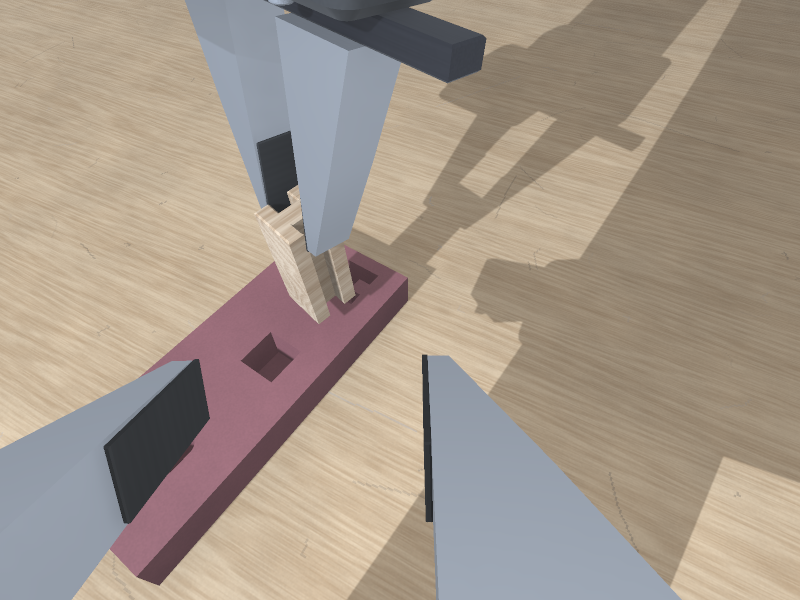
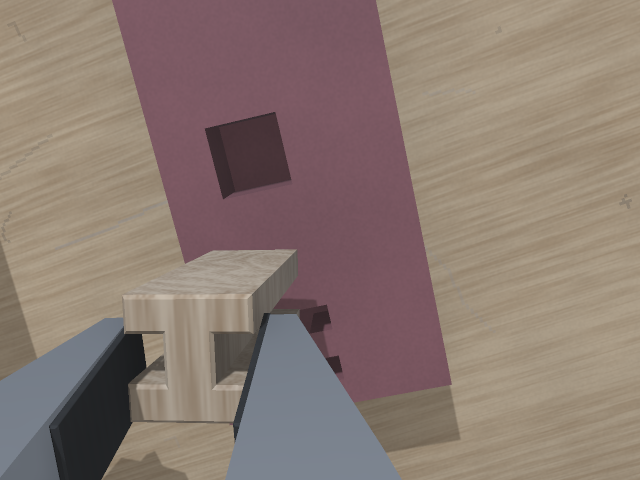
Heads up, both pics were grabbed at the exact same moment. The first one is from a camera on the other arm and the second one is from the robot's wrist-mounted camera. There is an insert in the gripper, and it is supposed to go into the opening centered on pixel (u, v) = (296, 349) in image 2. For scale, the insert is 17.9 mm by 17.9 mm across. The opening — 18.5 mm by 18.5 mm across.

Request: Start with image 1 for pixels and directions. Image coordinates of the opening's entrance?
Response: [347, 280]
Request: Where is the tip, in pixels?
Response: [322, 296]
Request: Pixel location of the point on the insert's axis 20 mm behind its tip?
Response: [312, 264]
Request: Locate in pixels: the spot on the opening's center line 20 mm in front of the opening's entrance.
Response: [342, 246]
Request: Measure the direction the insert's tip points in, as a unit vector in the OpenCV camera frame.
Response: [0.05, 0.55, 0.84]
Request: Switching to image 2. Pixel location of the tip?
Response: [256, 291]
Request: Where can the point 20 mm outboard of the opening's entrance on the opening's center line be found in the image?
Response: [287, 388]
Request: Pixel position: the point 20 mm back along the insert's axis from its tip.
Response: [234, 314]
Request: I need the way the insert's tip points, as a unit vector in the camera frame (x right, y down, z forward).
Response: [0.10, -0.12, 0.99]
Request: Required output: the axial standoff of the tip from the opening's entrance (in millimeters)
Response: 9.8
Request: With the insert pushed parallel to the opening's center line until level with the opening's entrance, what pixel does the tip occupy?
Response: [263, 279]
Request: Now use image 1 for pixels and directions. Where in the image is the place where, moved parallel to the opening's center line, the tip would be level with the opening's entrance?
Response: [326, 311]
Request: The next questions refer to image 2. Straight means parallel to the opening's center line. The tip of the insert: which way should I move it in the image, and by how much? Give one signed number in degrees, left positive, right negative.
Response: 4°
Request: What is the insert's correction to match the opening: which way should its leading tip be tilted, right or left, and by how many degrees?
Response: Left, 4 degrees
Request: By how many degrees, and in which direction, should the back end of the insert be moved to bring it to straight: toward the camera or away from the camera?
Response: 4°, away from the camera
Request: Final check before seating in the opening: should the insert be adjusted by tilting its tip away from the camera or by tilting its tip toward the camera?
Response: It should be adjusted by tilting its tip 4° toward the camera.
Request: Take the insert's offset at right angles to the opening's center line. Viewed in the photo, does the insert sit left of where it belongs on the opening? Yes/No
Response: Yes
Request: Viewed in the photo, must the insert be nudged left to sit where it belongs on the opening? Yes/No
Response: No
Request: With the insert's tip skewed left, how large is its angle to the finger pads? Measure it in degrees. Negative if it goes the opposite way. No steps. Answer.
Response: -3
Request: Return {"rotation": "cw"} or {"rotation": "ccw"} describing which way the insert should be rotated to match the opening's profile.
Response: {"rotation": "ccw"}
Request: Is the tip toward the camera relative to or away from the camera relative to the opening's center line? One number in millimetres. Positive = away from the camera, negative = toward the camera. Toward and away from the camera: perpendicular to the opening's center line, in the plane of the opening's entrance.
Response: -13.2
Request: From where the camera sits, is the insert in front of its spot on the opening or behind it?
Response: in front
